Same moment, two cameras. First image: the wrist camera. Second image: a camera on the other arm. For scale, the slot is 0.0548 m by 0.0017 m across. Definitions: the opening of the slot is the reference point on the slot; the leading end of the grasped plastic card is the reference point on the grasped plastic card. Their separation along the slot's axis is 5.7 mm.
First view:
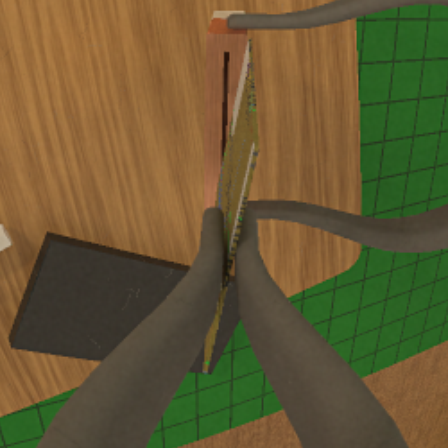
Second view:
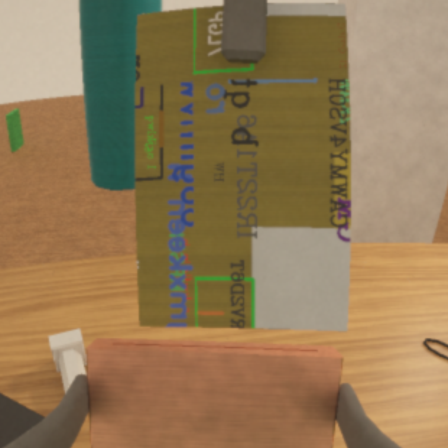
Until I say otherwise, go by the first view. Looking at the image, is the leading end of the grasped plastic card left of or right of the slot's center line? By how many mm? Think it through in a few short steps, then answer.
Leading end at [232, 119], slot at [224, 132]
Gap along the axis ≈ 5.7 mm
Pushed straight in, it lands at [232, 114]
Its miss has a component of 7.5 px right
Scale that way ≈ 3.03 px/mm
Offset = 7.5 / 3.03 = 2.5 mm
So: 2.5 mm right
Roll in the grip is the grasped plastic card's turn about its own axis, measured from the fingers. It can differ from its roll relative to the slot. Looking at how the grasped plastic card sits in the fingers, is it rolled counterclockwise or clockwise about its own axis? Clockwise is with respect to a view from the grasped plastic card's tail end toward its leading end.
Clockwise
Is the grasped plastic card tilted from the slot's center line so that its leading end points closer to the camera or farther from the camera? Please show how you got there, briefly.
If it were straight, the grasped plastic card would be seen about 17° from end-on
It's seen about 20° from end-on
Its tail end leans 20 - 17 = 3° farther from the camera, so its leading end points closer to the camera
So: Closer
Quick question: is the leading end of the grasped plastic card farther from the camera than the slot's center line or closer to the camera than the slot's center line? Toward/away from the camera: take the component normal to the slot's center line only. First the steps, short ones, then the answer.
The first view: leading end at [232, 119], slot at [224, 132]
The second view: leading end at [241, 328], slot at [214, 346]
Let g be the gap along the axis, d the offset away from the first view's camera, and s the offset to the right in the first view
s ≈ 2.5 mm
In the first view it looks -4.4 mm out along the axis: 0.32 g + 0.95 d - 0.02 s = -4.4
In the second view it looks 5.0 mm out along the axis: 0.97 g + 0.01 d - 0.23 s = 5.0
Solving: g = 5.8 mm, d = -6.5 mm
So: Closer
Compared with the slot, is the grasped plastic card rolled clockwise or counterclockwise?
Clockwise
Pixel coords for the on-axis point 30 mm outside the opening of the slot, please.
[222, 166]
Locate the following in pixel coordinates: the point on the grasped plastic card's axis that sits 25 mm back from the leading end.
[231, 150]
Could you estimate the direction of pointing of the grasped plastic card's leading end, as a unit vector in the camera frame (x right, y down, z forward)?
[-0.02, -0.46, 0.89]
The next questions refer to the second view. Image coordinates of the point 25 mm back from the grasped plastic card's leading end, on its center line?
[240, 229]
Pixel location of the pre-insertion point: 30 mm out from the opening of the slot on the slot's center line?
[219, 231]
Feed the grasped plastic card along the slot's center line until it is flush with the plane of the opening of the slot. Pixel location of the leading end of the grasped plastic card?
[239, 350]
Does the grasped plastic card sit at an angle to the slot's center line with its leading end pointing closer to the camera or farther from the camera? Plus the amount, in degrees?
0°
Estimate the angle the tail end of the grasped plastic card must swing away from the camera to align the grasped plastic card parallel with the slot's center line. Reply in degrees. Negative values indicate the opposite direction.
0
